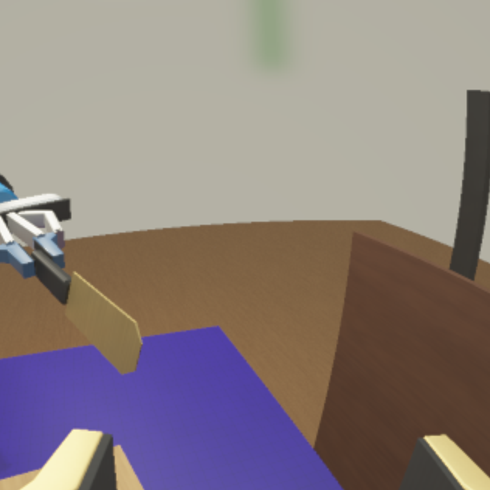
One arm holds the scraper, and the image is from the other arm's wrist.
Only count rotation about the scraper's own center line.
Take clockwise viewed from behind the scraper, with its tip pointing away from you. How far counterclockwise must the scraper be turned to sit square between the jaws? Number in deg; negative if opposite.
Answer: -17

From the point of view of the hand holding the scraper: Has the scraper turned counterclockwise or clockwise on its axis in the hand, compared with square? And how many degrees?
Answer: counterclockwise, 17°

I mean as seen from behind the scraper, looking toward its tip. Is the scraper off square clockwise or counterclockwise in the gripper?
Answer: counterclockwise

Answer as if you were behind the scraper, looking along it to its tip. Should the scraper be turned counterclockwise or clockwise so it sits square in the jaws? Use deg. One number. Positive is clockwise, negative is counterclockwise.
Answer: +17
